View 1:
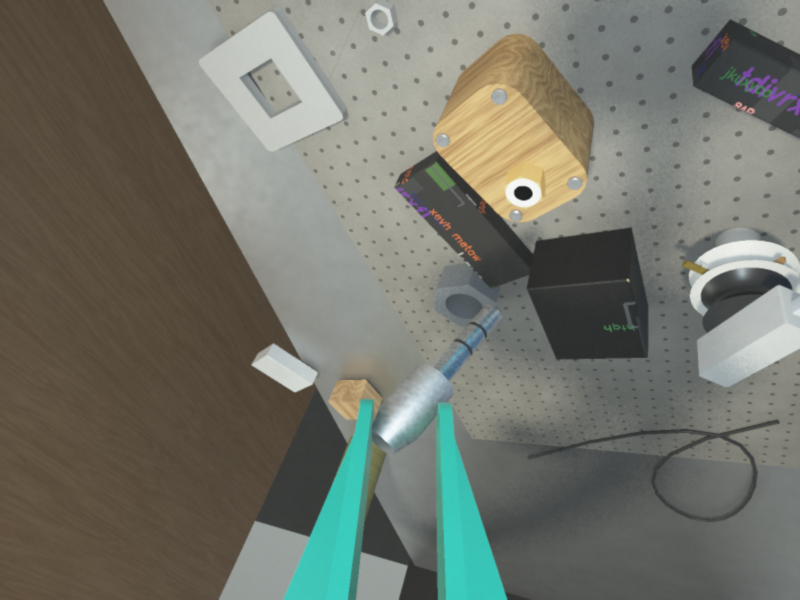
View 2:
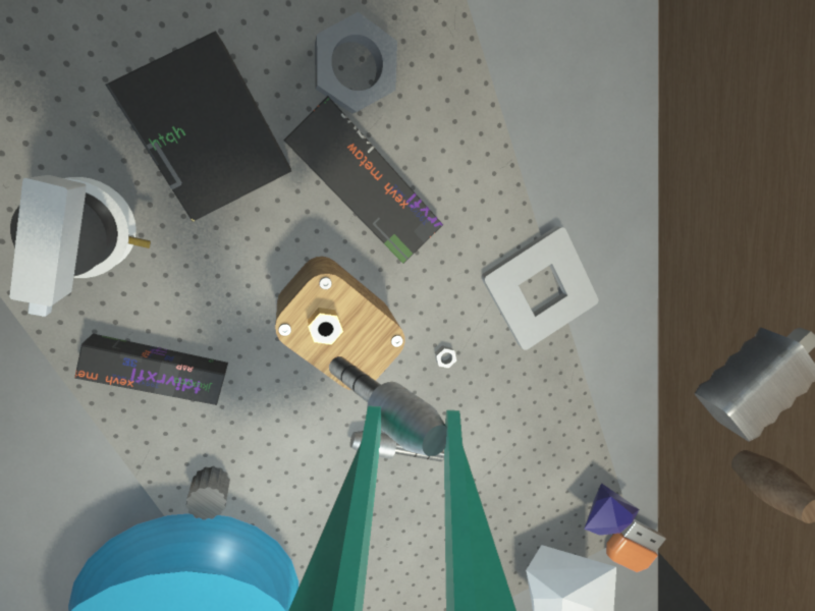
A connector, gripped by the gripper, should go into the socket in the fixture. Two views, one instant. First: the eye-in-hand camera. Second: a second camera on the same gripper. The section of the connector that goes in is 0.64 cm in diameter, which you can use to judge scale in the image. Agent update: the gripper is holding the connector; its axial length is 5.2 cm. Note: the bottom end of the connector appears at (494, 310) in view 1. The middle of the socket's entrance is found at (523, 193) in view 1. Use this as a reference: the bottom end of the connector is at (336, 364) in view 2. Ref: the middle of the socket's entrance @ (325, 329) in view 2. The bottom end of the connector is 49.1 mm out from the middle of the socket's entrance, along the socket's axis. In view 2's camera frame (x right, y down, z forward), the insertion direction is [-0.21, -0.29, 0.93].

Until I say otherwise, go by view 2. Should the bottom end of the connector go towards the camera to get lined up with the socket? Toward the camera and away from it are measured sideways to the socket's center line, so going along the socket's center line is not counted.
No

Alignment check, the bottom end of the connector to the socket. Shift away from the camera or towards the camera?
Away

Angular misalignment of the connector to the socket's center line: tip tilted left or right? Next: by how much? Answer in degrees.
Left, 21 degrees

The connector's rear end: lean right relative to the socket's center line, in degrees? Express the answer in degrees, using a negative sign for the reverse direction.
21

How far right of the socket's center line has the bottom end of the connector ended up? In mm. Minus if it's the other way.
1.1

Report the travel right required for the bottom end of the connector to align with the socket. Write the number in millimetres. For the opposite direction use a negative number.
-1.1

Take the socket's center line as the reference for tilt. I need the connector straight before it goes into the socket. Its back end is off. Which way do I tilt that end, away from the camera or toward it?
Toward the camera.

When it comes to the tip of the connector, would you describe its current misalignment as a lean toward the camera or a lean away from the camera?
Toward
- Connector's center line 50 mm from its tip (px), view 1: (386, 436)
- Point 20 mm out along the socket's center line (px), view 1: (513, 231)
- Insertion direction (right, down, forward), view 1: [0.29, -0.75, 0.60]
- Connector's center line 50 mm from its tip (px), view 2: (430, 436)
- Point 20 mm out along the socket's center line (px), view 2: (329, 347)
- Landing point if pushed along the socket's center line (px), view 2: (325, 316)
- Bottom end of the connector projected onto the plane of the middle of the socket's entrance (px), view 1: (520, 205)

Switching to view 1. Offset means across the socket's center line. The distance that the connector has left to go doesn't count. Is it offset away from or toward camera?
Away
